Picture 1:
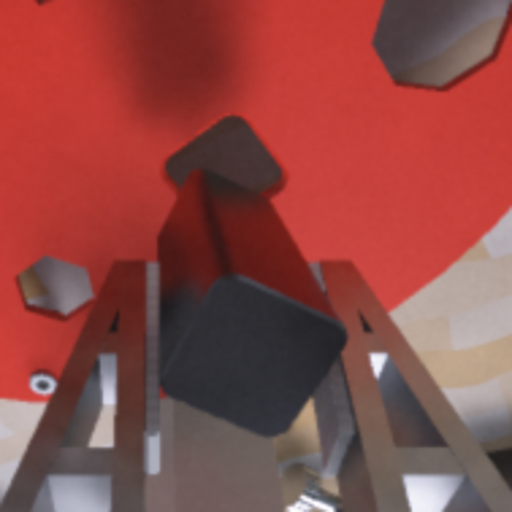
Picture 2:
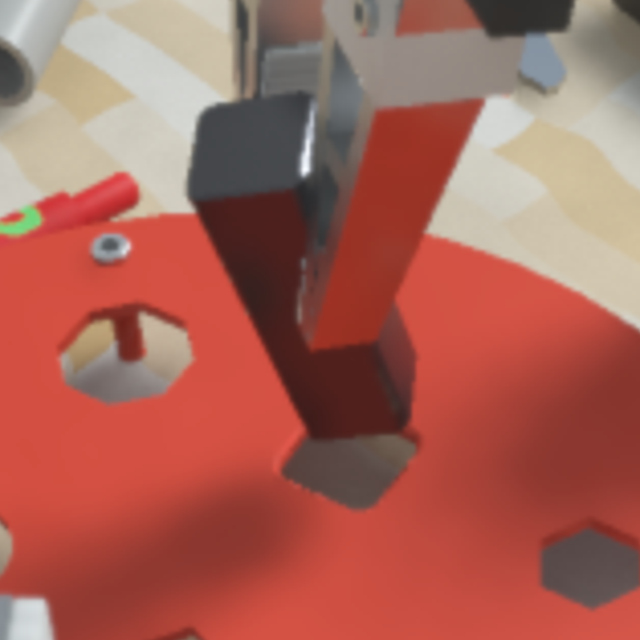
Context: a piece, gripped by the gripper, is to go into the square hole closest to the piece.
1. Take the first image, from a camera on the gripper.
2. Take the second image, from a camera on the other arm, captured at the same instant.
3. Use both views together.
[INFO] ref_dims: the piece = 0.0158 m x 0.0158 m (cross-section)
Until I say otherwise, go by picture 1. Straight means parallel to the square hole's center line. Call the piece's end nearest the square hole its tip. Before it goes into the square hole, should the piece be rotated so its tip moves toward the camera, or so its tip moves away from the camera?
It should be rotated so its tip moves toward the camera.

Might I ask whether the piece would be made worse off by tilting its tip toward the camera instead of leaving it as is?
No

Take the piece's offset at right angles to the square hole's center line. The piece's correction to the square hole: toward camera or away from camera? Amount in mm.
Toward camera, 1.8 mm.

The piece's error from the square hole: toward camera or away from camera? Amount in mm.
Away from camera, 1.8 mm.

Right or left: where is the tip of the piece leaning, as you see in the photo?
left

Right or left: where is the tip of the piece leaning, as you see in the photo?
left

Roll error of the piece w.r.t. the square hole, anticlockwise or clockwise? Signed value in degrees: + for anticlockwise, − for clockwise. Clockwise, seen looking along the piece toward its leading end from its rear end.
26

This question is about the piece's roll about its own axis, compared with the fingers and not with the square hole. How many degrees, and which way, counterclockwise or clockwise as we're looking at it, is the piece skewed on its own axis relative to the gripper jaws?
26 degrees clockwise

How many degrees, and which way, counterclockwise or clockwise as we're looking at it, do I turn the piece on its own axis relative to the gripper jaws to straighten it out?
26 degrees counterclockwise
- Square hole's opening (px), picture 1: (224, 174)
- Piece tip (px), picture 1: (214, 225)
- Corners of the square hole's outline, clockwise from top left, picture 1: (157, 167), (237, 109), (290, 181), (213, 232)
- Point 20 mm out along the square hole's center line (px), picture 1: (232, 231)
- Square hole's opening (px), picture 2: (347, 452)
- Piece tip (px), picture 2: (362, 394)
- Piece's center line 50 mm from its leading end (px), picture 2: (249, 144)
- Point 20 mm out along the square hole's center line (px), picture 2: (340, 359)
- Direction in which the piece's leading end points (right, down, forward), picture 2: [0.27, 0.43, 0.86]
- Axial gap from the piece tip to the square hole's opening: 14.3 mm
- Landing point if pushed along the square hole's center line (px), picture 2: (366, 459)
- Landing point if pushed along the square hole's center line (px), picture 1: (210, 185)

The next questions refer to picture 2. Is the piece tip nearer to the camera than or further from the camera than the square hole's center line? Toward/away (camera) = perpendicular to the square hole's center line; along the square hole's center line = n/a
Nearer
